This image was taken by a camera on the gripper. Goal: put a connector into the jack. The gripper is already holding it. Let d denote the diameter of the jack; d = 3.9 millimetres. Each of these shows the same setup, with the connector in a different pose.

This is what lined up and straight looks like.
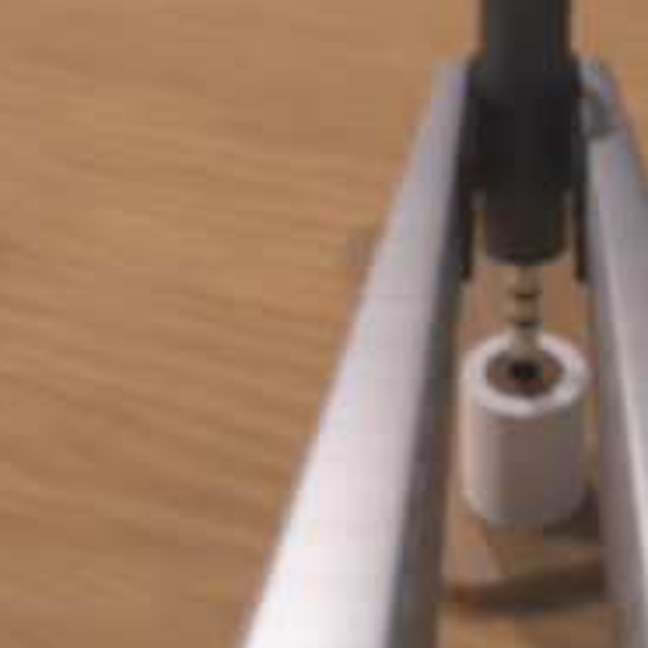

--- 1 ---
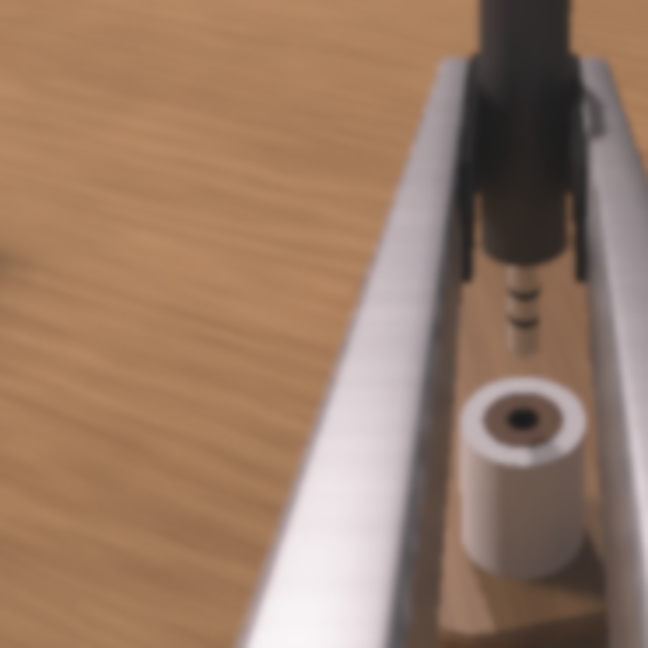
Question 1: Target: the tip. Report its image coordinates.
(524, 351)

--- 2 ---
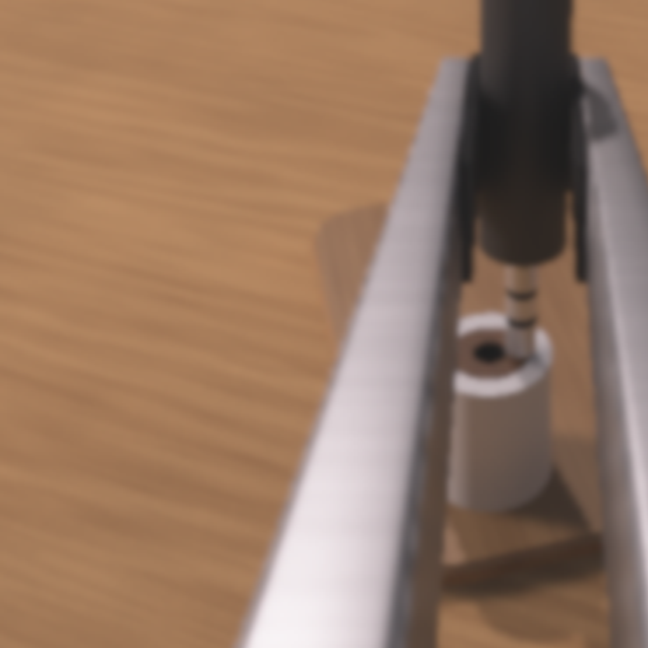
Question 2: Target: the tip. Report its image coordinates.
(520, 351)

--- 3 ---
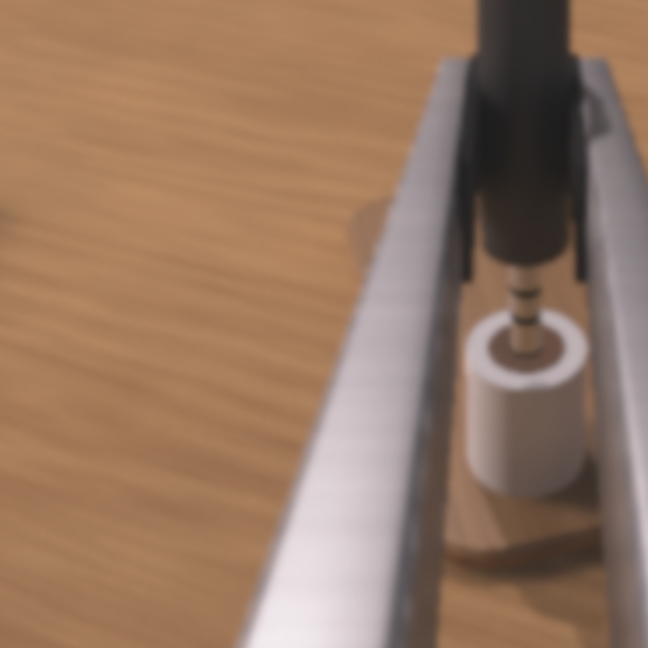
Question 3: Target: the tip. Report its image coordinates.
(526, 347)

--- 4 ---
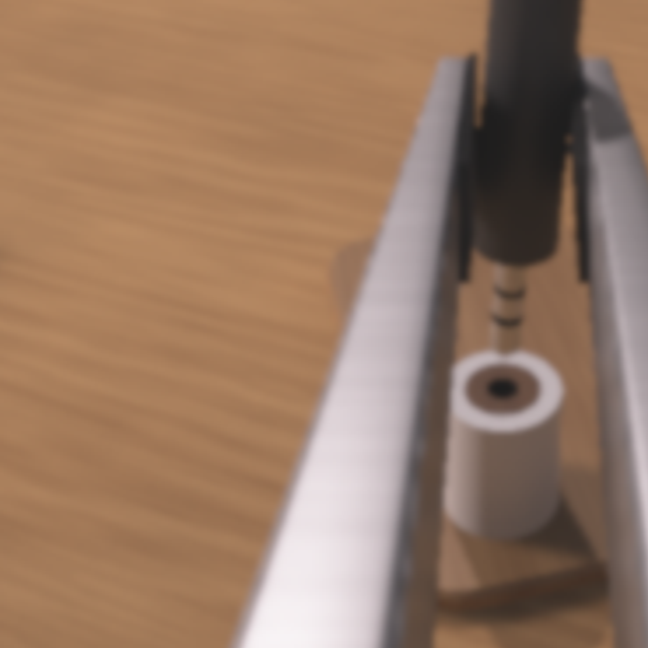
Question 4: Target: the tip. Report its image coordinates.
(504, 349)
